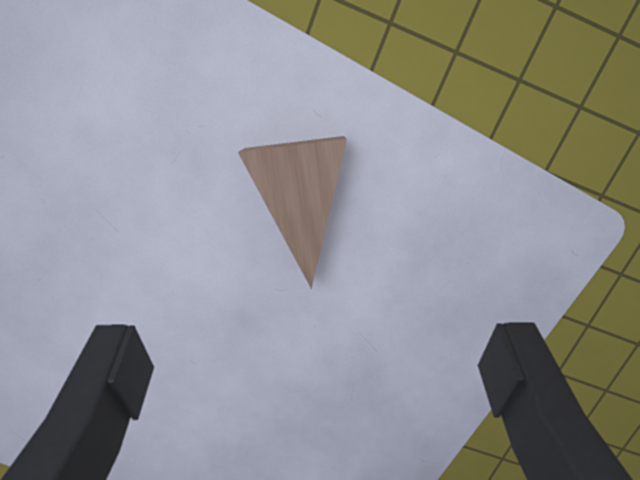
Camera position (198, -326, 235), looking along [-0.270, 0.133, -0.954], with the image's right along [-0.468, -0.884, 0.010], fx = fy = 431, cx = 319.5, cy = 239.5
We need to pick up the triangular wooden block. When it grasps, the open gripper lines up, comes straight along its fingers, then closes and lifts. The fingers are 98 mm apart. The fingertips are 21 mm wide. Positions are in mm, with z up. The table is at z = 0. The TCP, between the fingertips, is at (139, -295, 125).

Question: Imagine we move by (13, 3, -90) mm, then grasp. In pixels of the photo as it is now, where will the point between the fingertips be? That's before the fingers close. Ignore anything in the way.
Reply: (298, 225)

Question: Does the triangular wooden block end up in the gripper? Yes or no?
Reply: No

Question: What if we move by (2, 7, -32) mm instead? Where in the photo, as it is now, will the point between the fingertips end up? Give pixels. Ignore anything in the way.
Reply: (294, 301)

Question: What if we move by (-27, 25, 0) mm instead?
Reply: (285, 446)
